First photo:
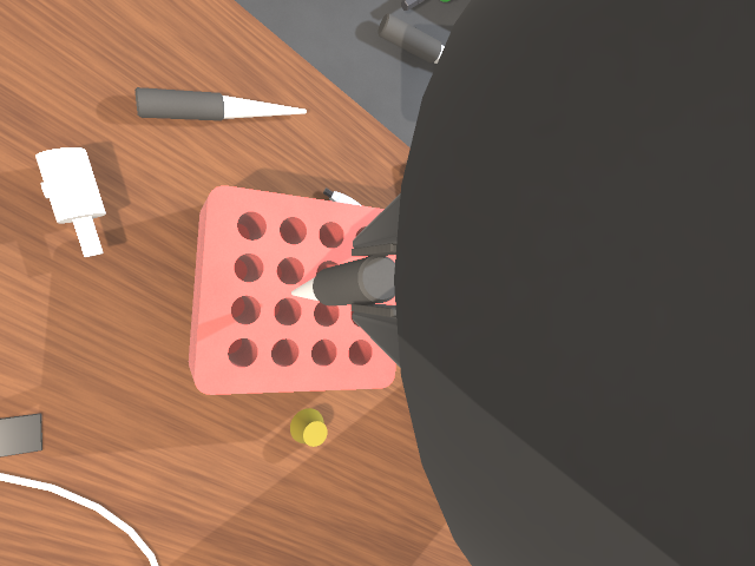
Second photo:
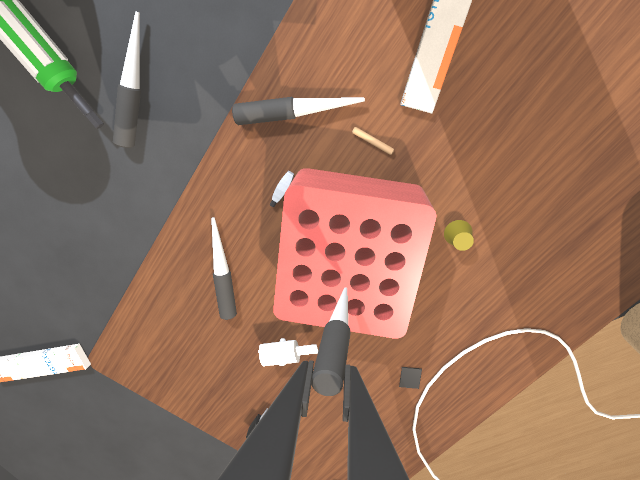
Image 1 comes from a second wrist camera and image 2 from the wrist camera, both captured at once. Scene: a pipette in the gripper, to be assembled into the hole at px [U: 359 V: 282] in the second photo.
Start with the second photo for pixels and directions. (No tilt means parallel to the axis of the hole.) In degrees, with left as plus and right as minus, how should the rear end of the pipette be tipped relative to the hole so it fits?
-4°
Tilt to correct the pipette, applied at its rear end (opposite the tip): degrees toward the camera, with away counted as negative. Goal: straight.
-2°
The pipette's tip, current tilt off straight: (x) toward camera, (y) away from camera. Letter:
y
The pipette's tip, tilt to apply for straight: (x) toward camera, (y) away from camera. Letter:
x
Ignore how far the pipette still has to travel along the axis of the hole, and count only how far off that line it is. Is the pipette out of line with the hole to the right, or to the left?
left
